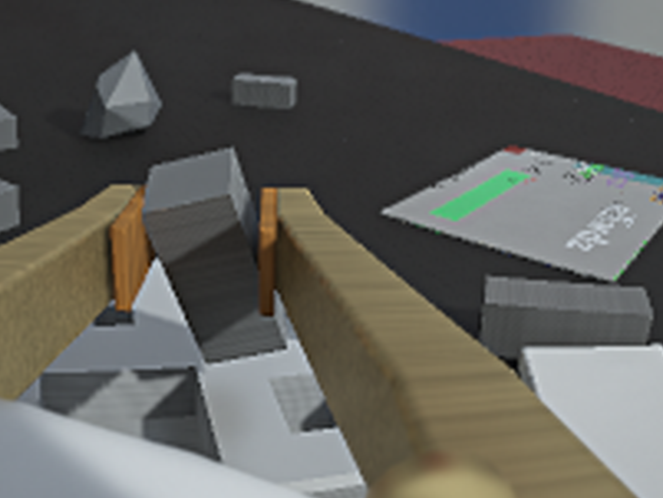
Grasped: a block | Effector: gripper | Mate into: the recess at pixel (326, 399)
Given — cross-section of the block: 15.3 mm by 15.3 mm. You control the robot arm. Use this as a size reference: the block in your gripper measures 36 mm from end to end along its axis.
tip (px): (247, 330)
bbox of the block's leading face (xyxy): [206, 296, 287, 365]
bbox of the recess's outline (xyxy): [267, 367, 388, 433]
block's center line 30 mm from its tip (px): (197, 205)
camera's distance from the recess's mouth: 15.6 cm
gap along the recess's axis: 13 mm
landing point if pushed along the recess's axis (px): (245, 384)
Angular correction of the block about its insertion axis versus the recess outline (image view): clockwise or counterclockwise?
counterclockwise
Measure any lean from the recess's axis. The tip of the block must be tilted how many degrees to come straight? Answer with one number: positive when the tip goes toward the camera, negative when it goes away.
+12°
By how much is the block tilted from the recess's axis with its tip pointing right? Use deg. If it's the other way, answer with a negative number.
17
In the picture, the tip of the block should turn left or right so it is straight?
left
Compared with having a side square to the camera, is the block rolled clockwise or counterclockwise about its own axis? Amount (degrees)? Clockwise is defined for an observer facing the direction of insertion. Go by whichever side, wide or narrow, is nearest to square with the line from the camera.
clockwise, 15°
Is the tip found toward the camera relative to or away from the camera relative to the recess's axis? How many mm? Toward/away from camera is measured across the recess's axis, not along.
away, 4 mm
